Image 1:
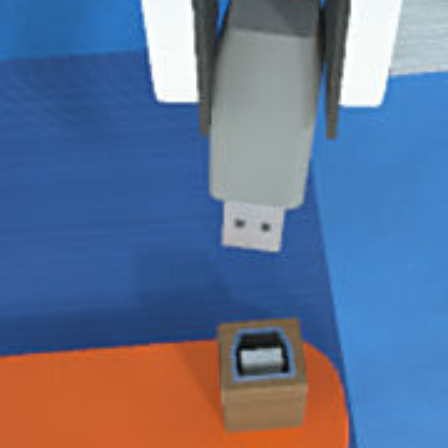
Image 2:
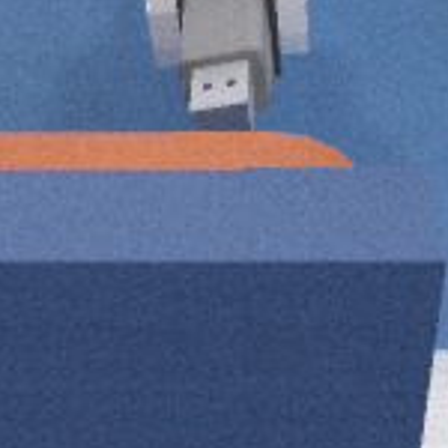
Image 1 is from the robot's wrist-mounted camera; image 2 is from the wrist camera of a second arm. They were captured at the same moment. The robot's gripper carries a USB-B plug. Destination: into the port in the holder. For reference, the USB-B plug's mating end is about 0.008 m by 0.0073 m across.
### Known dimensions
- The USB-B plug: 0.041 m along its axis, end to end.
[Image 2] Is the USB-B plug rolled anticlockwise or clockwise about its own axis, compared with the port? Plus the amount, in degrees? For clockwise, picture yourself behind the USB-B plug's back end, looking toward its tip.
13 degrees clockwise
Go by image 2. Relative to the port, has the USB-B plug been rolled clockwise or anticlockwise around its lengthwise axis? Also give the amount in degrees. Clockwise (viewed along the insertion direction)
13 degrees clockwise
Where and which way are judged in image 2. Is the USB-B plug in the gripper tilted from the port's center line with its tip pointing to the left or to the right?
left
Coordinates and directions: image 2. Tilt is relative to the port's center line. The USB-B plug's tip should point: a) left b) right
b
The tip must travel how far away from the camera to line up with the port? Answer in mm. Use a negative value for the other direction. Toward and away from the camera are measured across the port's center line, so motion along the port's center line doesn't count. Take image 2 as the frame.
-6.3
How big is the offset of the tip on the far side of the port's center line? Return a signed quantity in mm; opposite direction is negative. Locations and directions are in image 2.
+6.3
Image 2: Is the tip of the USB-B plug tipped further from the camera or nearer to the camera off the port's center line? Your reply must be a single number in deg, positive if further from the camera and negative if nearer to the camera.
-1
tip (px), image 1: (253, 228)
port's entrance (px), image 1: (261, 353)
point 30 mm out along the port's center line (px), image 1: (264, 248)
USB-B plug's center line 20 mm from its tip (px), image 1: (262, 135)
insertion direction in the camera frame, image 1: [0.00, 0.58, 0.81]
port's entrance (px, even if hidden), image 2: (237, 191)
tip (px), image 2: (223, 128)
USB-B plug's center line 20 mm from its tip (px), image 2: (226, 58)
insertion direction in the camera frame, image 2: [-0.04, 0.60, -0.80]
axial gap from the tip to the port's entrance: 25.8 mm
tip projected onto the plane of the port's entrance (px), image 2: (229, 234)
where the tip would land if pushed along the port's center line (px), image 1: (253, 319)
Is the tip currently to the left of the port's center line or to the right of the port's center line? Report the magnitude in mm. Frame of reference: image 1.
1.5 mm left
